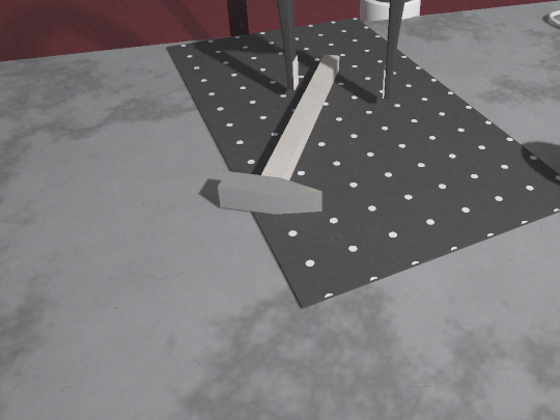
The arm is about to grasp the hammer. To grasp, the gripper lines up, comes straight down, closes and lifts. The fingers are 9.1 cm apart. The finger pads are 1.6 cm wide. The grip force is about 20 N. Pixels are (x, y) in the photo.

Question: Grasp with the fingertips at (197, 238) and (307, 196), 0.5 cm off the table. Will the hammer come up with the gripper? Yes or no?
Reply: Yes
